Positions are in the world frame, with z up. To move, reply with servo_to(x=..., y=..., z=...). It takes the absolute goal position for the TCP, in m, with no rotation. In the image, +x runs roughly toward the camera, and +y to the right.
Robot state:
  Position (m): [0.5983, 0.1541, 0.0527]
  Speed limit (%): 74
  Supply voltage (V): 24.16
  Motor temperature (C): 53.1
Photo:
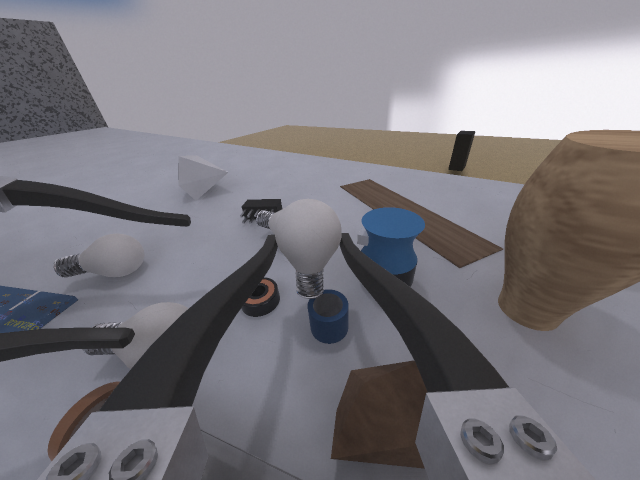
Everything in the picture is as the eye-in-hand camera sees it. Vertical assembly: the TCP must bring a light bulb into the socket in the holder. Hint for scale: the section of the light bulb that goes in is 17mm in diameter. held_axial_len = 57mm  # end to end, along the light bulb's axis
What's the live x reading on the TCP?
0.5983

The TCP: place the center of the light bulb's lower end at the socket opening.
servo_to(x=0.6087, y=0.1634, z=0.0508)

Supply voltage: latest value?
24.16 V
